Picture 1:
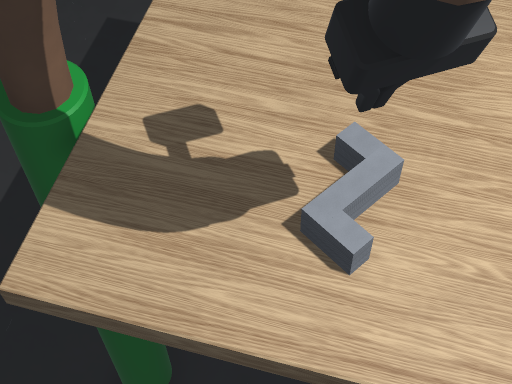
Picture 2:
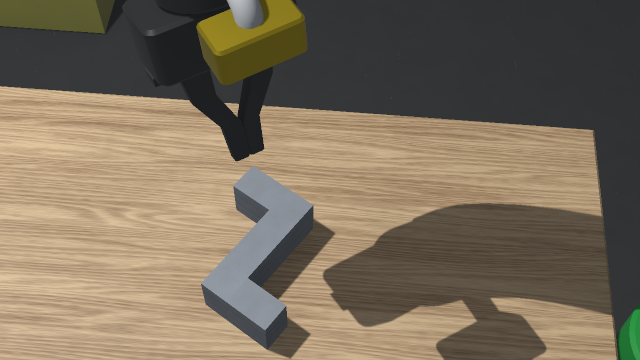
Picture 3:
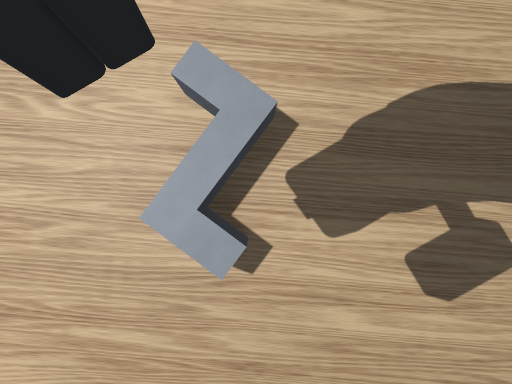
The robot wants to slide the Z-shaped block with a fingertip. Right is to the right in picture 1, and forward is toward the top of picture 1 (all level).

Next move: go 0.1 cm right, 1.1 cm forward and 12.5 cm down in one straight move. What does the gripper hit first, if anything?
The Z-shaped block
